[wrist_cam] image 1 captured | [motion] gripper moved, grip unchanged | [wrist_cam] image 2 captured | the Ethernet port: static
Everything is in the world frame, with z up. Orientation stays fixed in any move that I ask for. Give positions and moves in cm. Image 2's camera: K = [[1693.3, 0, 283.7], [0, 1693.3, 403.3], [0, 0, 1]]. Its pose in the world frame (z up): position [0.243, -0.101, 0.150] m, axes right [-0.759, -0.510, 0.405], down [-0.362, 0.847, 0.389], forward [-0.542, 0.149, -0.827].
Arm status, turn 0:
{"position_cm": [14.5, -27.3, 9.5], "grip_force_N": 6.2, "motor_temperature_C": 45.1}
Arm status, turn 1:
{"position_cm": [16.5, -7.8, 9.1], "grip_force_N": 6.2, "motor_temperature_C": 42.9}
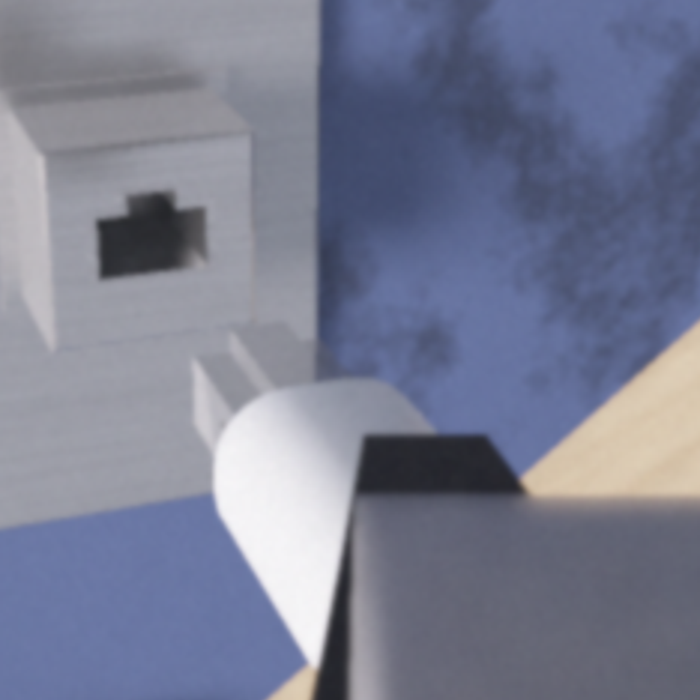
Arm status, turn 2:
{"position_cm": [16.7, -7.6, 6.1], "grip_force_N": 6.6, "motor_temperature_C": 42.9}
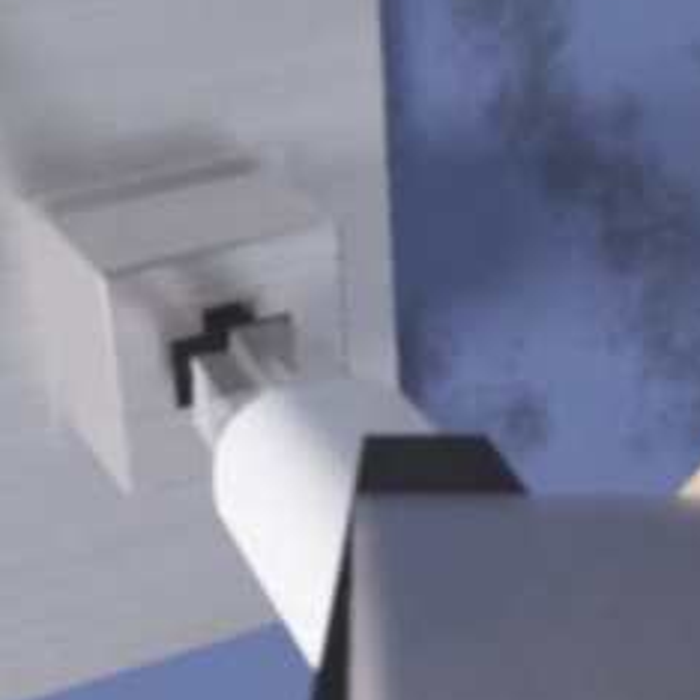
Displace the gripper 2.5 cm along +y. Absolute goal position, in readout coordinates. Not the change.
[16.7, -5.1, 6.1]
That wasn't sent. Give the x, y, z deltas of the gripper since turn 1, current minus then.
[0.2, 0.2, -3.0]
